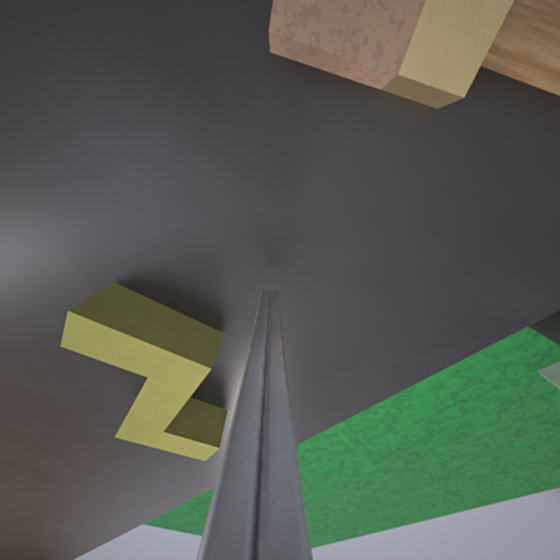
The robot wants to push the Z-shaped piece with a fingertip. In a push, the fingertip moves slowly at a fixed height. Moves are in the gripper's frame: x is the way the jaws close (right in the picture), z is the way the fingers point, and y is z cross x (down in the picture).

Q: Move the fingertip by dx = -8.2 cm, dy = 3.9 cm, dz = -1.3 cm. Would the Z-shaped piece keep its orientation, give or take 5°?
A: No.

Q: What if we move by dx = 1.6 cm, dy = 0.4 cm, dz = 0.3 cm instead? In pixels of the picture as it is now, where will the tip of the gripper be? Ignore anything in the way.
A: [301, 300]
